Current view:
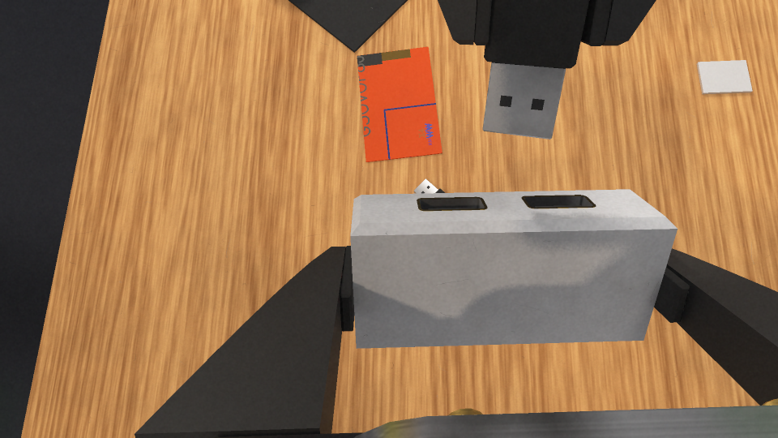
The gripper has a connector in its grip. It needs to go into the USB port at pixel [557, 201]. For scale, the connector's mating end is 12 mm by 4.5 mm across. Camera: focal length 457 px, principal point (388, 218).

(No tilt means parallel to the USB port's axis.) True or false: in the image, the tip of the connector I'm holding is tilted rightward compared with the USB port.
False

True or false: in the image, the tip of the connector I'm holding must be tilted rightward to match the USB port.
True

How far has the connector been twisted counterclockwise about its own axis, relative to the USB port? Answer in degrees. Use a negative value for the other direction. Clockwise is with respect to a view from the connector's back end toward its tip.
-20

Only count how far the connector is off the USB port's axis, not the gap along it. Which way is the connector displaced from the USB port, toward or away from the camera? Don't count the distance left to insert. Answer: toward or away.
toward

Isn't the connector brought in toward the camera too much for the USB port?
Yes
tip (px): (517, 132)
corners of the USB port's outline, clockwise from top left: (523, 197), (583, 196), (594, 206), (531, 207)
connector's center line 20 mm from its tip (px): (537, 10)
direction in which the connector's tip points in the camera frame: [-0.04, 0.90, 0.44]
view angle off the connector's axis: 76°
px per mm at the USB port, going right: 5.1
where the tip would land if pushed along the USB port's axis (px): (507, 213)
